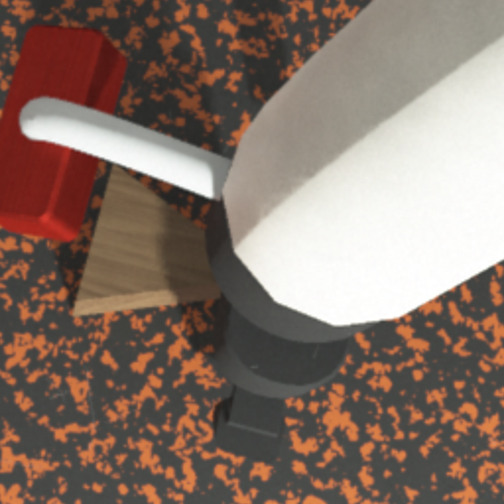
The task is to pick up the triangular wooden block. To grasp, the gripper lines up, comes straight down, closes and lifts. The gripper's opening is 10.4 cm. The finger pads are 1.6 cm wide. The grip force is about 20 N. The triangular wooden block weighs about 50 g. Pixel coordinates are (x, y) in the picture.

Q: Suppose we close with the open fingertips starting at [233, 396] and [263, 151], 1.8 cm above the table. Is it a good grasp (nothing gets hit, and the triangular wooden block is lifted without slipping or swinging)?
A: Yes
